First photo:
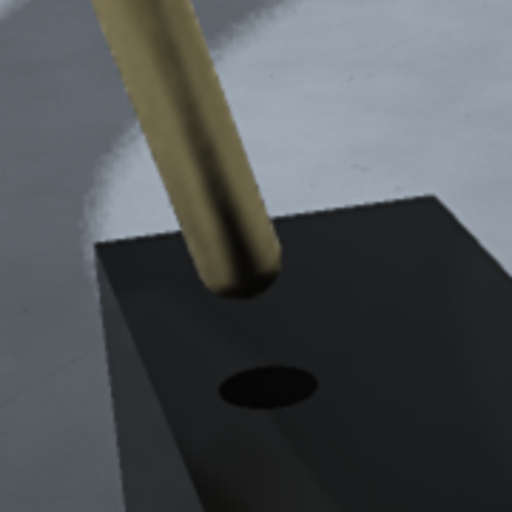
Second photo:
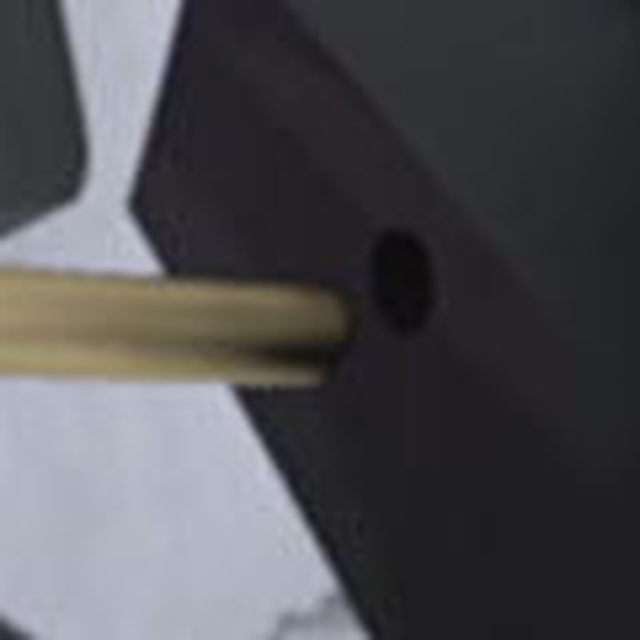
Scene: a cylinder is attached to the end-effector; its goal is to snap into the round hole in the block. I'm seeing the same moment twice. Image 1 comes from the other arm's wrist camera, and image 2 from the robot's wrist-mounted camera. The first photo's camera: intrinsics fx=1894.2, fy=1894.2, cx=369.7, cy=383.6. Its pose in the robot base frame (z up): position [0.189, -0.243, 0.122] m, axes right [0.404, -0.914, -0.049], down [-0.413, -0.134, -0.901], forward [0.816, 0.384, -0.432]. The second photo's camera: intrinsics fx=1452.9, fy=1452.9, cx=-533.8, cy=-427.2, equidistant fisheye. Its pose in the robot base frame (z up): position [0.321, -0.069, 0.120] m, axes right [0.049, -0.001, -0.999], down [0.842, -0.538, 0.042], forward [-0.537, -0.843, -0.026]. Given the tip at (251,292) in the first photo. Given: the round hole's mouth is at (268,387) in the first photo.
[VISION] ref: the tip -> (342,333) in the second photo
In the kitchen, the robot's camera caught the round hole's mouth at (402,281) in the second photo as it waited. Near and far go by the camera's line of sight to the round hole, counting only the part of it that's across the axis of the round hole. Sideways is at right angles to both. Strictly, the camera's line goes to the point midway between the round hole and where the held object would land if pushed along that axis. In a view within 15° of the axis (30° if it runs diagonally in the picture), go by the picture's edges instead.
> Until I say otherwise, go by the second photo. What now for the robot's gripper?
Tilt the cylinder's back end 12° down in the image and 10° away from the camera, pivoting on its tip. Move the cylinder 2.6 mm up in the image and 2.2 mm away from the camera. Then slide it straight in.
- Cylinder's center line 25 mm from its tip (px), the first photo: (156,42)
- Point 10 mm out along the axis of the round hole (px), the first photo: (260,283)
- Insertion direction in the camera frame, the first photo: [0.05, 0.90, 0.43]
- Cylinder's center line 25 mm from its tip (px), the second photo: (61,325)
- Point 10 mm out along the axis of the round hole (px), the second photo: (298,311)
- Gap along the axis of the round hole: 7.9 mm
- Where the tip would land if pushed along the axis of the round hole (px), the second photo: (423,308)
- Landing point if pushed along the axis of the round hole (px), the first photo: (258,372)
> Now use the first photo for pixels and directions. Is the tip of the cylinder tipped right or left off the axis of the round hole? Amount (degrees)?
Right, 14°
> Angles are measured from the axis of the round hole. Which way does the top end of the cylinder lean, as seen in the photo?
Left
